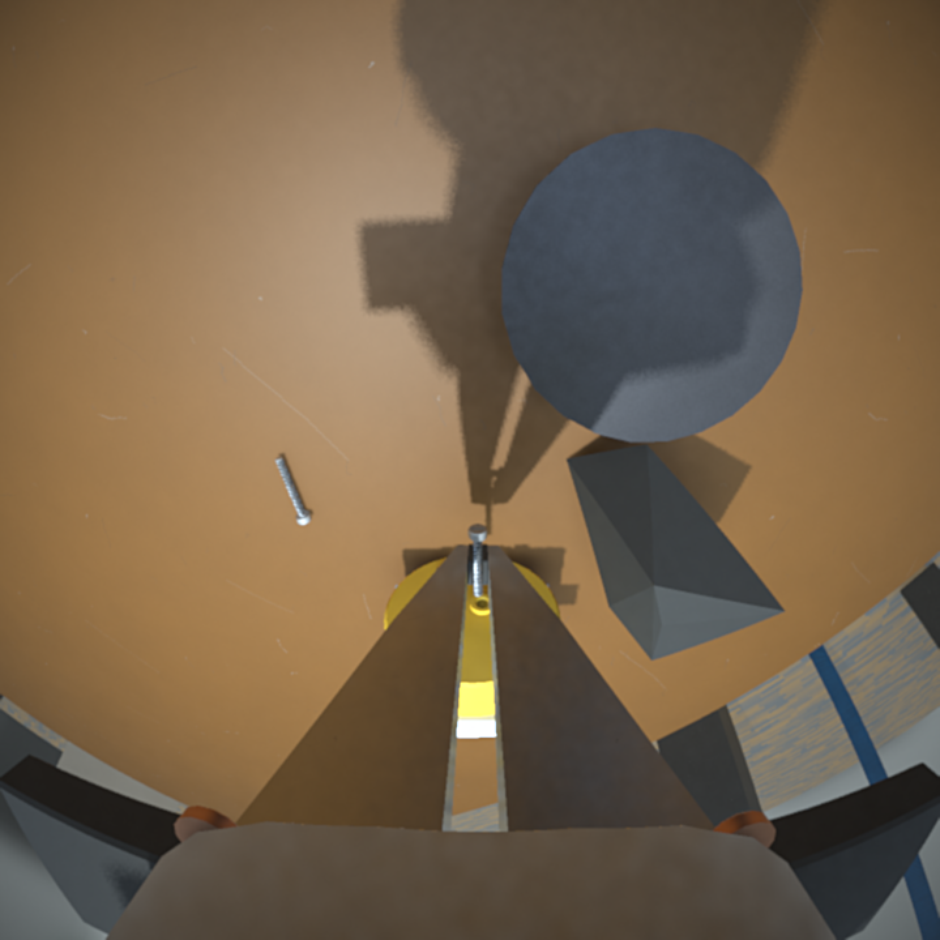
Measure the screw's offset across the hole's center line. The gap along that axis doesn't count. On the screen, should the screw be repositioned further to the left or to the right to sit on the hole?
It should be repositioned further to the right.
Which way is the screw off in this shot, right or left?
It's off to the left.
